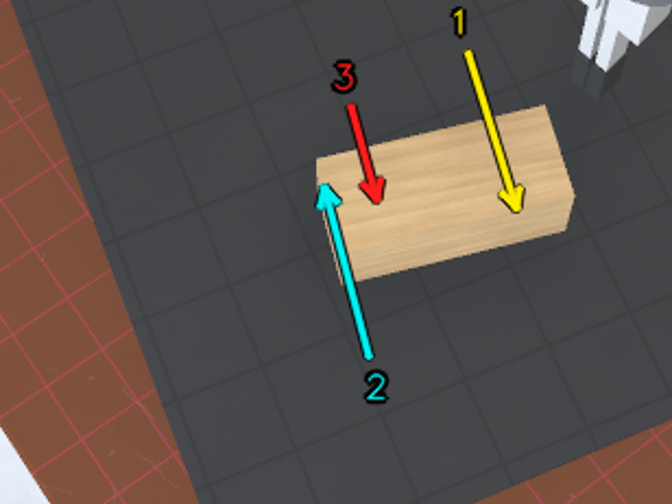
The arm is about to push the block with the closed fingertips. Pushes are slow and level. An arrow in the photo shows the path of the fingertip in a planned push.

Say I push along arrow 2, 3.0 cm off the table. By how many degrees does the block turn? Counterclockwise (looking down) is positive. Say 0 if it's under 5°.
-34

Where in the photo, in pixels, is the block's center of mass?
(442, 195)

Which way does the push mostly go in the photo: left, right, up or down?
up

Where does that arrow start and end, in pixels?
From (368, 356) to (324, 187)
